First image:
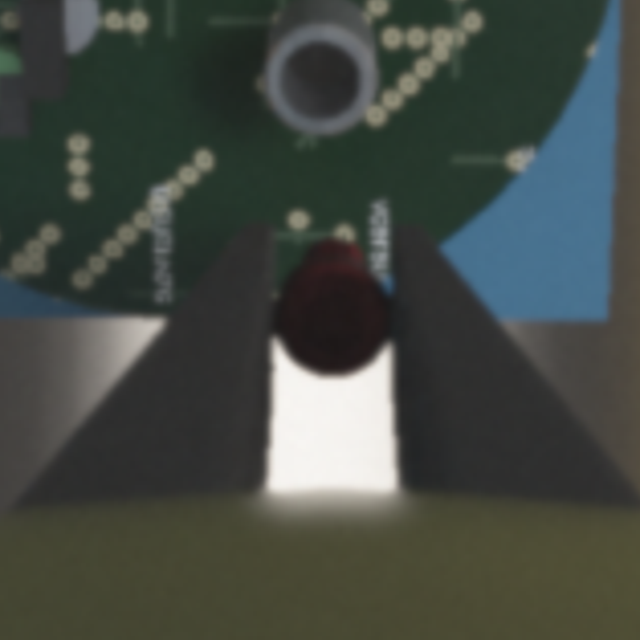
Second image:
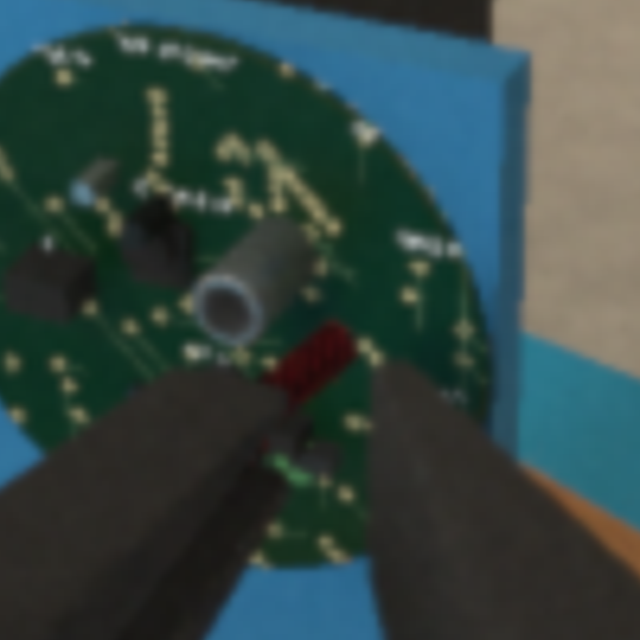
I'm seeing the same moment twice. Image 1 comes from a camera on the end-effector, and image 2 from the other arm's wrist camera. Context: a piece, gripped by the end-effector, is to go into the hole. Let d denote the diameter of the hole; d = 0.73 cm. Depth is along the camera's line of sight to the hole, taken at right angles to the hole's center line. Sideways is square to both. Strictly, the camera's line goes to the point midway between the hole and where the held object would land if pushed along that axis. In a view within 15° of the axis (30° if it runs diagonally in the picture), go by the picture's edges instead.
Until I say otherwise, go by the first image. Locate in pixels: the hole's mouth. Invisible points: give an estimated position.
(320, 80)
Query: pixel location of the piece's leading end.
(332, 268)
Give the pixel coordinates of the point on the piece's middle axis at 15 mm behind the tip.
(332, 296)
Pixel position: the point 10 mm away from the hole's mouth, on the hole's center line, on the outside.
(319, 106)
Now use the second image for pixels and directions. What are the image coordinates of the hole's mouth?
(226, 312)
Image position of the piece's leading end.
(339, 343)
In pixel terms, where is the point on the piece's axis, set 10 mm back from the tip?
(292, 381)
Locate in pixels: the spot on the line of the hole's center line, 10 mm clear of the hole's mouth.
(189, 351)
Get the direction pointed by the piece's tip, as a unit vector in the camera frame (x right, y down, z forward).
[0.59, -0.46, 0.66]
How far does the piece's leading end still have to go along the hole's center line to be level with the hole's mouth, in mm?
2.6 mm
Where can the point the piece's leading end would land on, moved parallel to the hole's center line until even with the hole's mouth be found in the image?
(348, 333)
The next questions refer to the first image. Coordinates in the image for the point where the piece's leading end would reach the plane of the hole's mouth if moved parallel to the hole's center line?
(332, 259)
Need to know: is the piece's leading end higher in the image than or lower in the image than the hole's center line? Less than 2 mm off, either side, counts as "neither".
lower
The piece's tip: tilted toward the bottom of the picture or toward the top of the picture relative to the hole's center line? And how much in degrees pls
8 degrees down
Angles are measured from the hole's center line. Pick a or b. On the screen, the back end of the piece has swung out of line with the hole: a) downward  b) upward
b
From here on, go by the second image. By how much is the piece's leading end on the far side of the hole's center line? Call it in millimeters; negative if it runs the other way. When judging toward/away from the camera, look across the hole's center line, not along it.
-10.6
